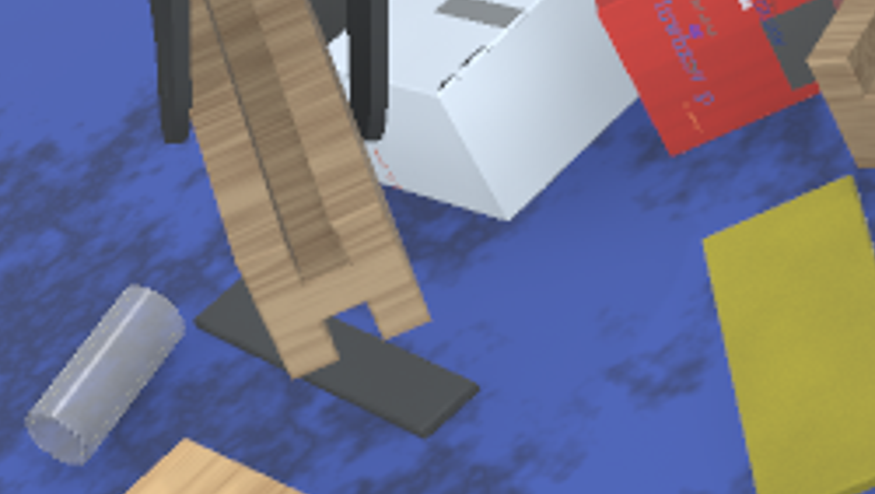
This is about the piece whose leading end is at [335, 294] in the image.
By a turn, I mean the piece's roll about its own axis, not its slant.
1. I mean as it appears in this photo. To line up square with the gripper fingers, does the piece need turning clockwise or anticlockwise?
clockwise

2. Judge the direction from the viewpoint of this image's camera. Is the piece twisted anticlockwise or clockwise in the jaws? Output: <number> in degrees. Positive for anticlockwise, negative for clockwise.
26

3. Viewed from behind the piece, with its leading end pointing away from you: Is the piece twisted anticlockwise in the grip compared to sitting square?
no
